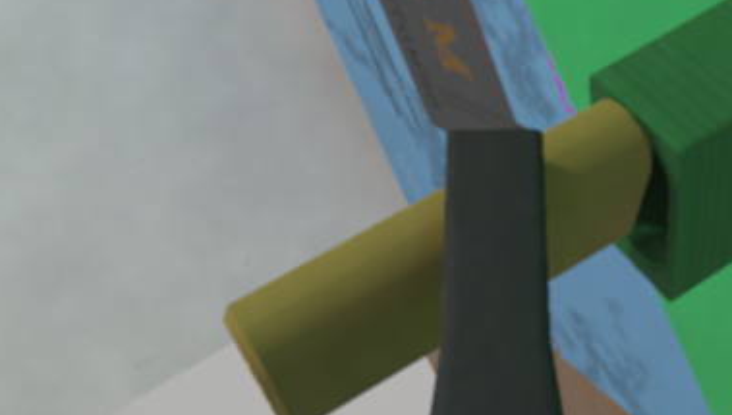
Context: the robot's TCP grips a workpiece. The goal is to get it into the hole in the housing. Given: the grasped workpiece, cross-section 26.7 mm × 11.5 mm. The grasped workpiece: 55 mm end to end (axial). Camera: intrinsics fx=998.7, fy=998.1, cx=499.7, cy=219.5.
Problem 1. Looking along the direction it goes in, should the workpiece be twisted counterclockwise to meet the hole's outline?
Yes.
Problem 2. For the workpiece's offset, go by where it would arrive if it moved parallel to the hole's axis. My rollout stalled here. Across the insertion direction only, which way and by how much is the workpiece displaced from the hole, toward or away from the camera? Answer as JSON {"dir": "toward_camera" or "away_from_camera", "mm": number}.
{"dir": "toward_camera", "mm": 3.2}
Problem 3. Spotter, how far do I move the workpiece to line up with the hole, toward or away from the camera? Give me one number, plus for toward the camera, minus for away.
-3.2 mm
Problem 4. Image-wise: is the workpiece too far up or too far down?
Too far up
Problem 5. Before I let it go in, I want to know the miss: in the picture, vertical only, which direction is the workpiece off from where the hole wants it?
Up
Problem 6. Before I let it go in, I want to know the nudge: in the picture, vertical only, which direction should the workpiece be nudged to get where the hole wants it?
Down
